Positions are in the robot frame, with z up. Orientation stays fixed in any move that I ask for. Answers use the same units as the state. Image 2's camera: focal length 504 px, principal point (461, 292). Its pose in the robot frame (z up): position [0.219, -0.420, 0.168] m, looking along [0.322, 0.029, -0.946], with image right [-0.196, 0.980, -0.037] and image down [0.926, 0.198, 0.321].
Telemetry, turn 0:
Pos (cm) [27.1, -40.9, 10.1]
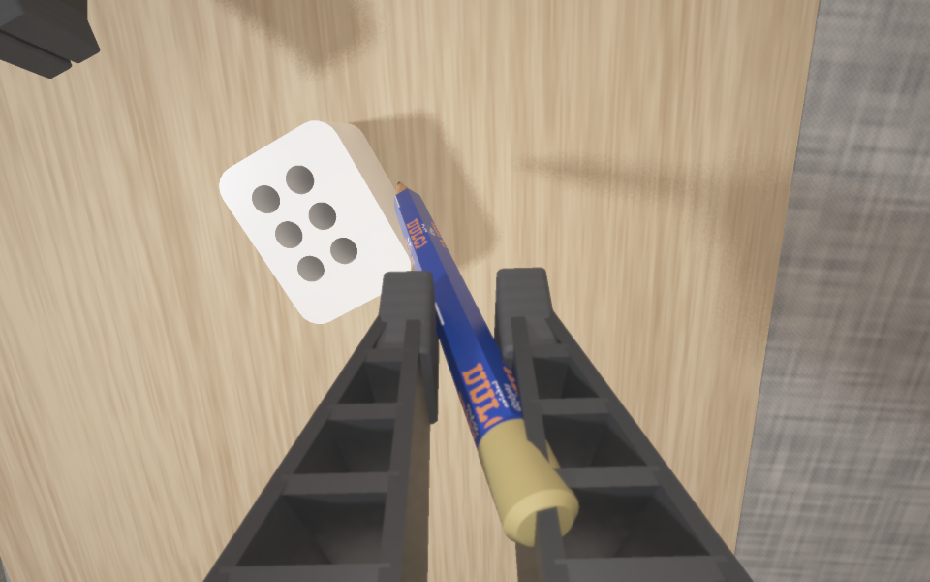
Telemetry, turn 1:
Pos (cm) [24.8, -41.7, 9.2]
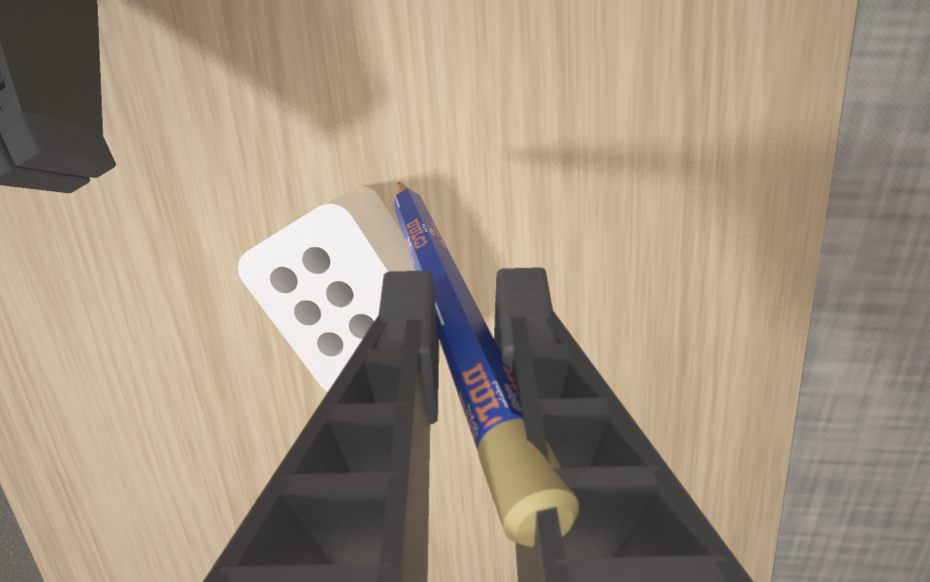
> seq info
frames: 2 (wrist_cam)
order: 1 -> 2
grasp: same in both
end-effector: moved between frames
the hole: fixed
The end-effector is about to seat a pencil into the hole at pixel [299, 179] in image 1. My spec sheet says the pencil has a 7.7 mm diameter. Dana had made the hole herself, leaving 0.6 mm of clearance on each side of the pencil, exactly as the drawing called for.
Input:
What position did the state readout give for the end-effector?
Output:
[24.8, -41.7, 9.2]
